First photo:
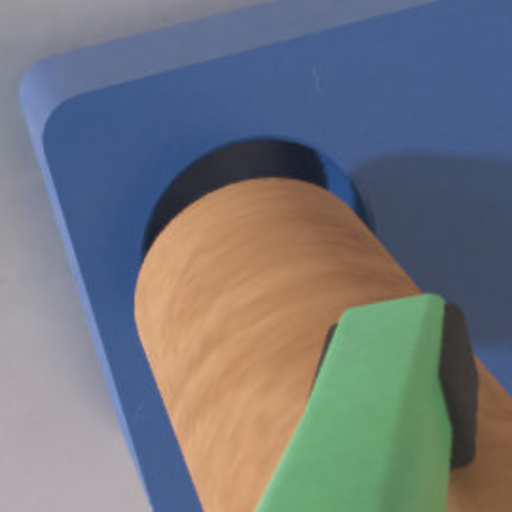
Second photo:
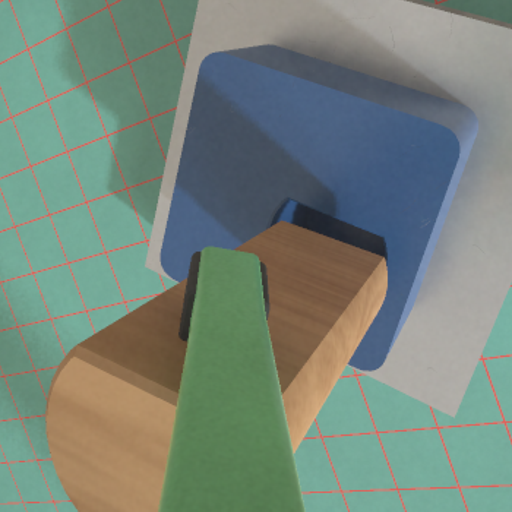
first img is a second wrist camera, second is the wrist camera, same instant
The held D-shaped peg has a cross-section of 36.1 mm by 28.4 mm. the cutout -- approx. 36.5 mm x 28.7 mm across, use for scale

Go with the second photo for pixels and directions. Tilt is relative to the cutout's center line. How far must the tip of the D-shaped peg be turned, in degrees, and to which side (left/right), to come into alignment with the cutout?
4 degrees, right
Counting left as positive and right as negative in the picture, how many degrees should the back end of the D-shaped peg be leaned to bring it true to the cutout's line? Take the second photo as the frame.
4°
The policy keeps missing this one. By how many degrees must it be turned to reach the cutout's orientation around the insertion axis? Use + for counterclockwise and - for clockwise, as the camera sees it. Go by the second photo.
-2°
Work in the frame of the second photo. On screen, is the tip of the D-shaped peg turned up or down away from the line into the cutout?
down
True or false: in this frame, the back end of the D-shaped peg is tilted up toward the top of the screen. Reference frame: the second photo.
True
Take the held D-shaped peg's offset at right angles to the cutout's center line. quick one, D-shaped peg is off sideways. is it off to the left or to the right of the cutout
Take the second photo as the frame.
to the right
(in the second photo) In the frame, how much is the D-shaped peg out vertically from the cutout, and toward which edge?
0.9 mm, toward the bottom edge
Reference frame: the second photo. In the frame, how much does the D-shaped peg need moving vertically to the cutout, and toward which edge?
0.9 mm, toward the top edge
